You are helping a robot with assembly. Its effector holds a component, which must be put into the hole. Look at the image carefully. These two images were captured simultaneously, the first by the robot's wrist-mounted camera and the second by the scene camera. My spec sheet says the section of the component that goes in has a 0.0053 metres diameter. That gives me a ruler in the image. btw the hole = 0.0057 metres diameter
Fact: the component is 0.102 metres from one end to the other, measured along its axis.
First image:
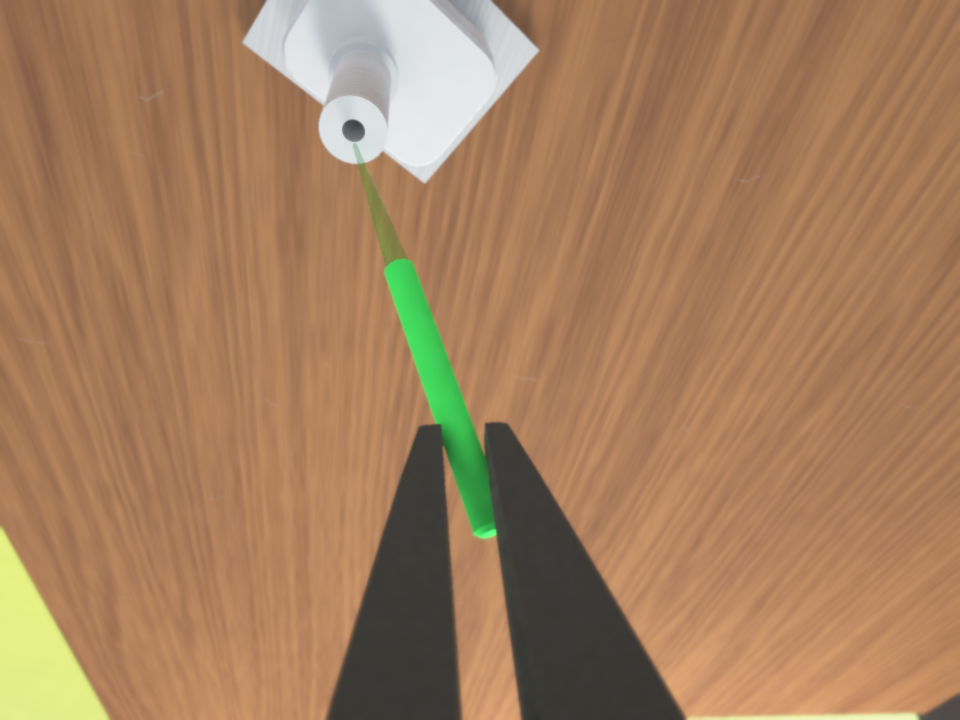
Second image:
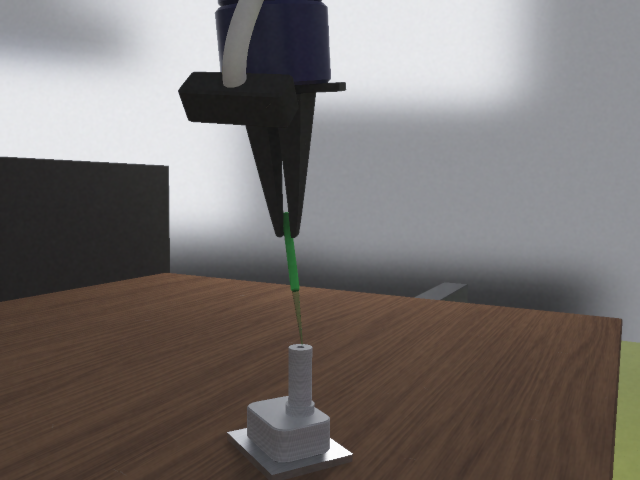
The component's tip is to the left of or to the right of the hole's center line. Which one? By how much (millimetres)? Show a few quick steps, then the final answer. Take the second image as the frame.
Tip at (302, 345), hole at (300, 347)
Gap along the axis ≈ 0.6 mm
Pushed straight in, it lands at (302, 346)
Its miss has a component of 1.7 px to the right
Scale that way ≈ 1.4 px/mm
Offset = 1.7 / 1.4 = 1.2 mm
Answer: Right, 1.2 mm
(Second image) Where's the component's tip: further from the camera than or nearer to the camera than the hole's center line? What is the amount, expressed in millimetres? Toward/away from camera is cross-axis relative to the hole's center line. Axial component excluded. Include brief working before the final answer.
The second image: tip at (302, 345), hole at (300, 347)
The first image: tip at (354, 144), hole at (353, 130)
Let g be the gap along the axis, d the offset away from the second image's camera, and s the offset to the right in the second image
s ≈ 1.2 mm
In the second image it looks 1.4 mm out along the axis: 0.96 g + 0.26 d = 1.4
In the first image it looks 3.1 mm out along the axis: 0.36 g + 0.75 d + 0.56 s = 3.1
Solving: g = 0.7 mm, d = 2.9 mm
Answer: Further, 2.9 mm
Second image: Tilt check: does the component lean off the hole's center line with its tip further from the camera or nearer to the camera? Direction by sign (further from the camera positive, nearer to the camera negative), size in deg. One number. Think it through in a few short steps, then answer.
If it were straight, the component would be seen about 75° from end-on
It's seen about 98° from end-on
Its rear end leans 98 - 75 = 23° further from the camera, so its tip points nearer to the camera
Answer: -23
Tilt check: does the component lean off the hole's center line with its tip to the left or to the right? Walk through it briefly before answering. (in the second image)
Tip at (302, 345)
50 mm back along its center line: (293, 278)
If it were straight, that would be at (302, 276)
The difference has a component of 9.2 px to the left
At about 1.38 px/mm, that's 9.2 / 1.38 = 6.7 mm
Its rear end leans asin(6.7 / 50) = 8° that way, so its tip points to the right
Answer: Right
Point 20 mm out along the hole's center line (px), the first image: (347, 163)
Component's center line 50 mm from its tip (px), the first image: (410, 300)
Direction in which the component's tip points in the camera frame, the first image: [-0.33, -0.83, 0.45]
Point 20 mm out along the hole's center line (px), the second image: (300, 319)
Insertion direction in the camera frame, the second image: [-0.01, 1.00, 0.09]
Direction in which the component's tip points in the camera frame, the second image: [0.13, 0.94, -0.31]
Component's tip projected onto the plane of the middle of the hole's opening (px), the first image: (354, 143)
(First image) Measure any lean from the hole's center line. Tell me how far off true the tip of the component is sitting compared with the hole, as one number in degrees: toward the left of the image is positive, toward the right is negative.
20°
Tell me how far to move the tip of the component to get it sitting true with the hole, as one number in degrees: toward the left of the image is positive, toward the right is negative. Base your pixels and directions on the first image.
-20°
